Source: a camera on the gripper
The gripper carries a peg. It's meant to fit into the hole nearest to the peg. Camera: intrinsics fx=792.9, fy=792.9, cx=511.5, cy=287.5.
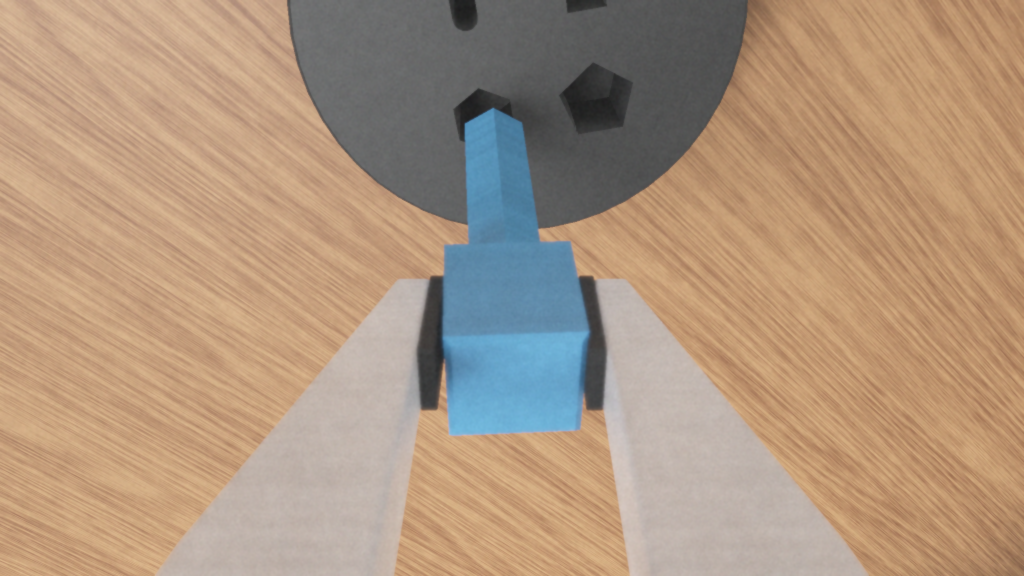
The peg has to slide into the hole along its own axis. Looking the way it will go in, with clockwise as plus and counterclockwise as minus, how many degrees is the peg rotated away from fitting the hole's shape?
+9°
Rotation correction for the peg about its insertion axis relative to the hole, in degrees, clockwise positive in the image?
-9
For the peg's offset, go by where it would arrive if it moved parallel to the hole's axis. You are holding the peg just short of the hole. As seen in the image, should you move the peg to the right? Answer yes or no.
No
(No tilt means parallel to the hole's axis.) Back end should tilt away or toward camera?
toward
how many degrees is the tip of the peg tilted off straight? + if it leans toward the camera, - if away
+7°
